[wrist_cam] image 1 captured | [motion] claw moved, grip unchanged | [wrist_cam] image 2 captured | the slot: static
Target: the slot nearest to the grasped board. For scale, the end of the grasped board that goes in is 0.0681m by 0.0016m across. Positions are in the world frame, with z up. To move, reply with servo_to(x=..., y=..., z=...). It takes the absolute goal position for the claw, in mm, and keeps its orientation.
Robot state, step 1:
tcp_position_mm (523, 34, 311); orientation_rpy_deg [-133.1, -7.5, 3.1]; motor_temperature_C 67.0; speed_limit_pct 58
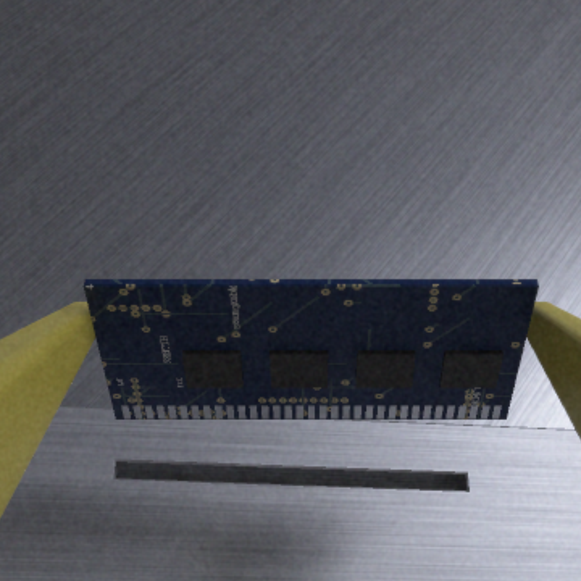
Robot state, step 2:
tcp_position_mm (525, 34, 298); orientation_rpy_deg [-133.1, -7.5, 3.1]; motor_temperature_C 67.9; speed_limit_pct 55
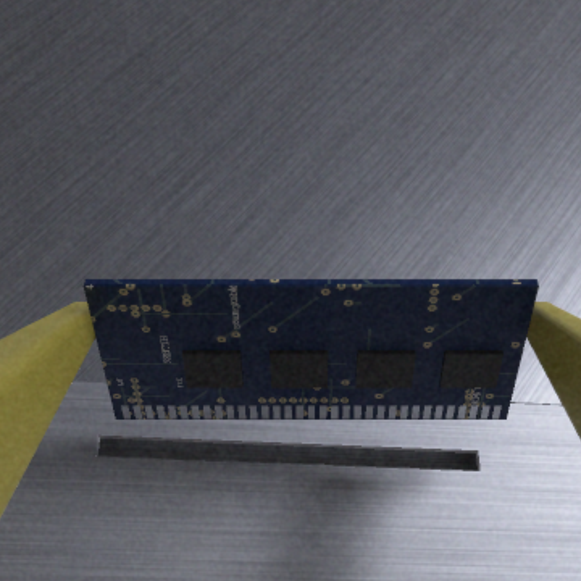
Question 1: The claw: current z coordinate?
298 mm
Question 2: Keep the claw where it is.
servo_to(x=525, y=34, z=298)
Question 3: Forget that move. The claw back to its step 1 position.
servo_to(x=523, y=34, z=311)
